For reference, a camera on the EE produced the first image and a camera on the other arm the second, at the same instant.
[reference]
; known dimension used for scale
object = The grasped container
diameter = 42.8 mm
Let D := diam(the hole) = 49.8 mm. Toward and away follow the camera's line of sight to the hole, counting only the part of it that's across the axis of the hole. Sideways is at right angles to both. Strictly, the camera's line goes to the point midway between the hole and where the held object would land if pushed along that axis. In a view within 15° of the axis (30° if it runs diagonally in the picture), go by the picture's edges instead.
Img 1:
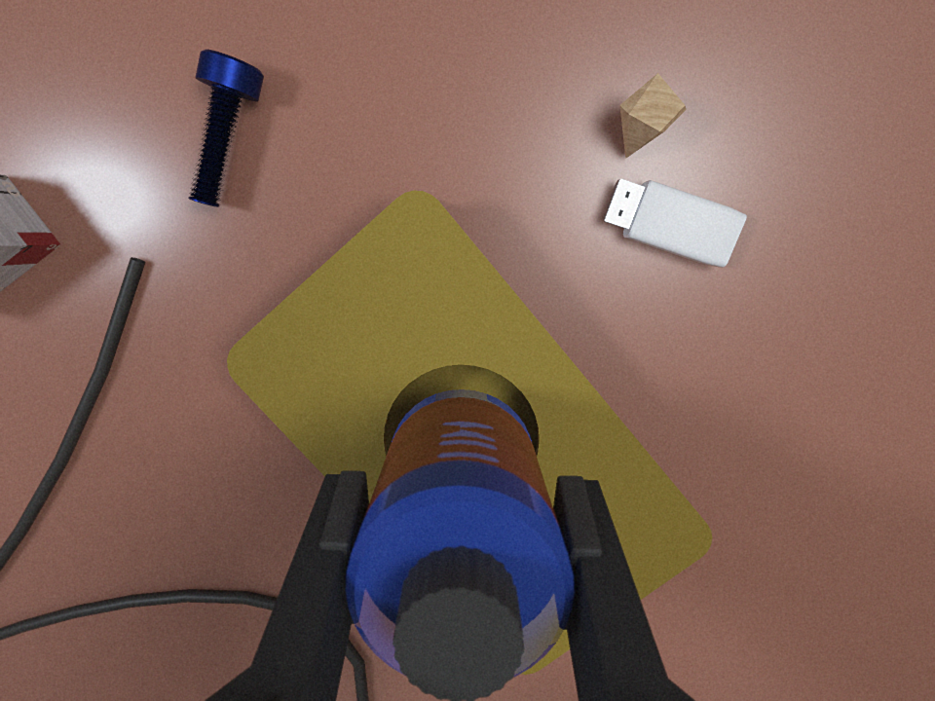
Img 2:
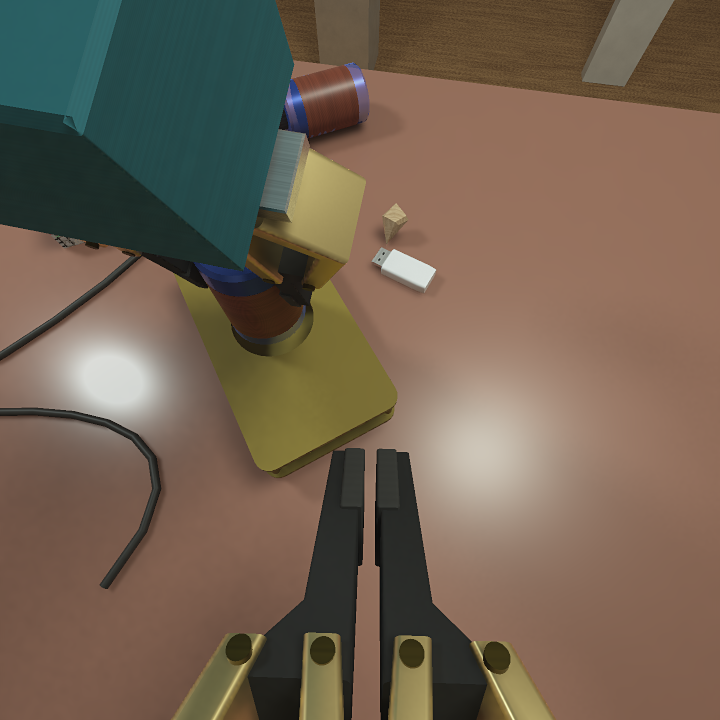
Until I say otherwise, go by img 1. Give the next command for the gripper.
It's lined up and straight, so push it straight in.
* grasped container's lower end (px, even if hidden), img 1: (461, 455)
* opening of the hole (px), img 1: (461, 440)
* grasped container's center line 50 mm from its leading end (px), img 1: (460, 547)
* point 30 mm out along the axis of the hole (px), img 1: (460, 481)
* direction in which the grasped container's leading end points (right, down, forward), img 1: [0.02, -0.20, 0.98]
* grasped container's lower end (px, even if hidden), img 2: (269, 312)
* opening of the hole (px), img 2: (272, 318)
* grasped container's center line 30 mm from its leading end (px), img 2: (257, 284)
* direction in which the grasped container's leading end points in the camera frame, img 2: [0.00, 0.40, 0.92]
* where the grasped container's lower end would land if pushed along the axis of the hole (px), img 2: (272, 320)
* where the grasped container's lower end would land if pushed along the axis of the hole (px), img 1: (461, 444)
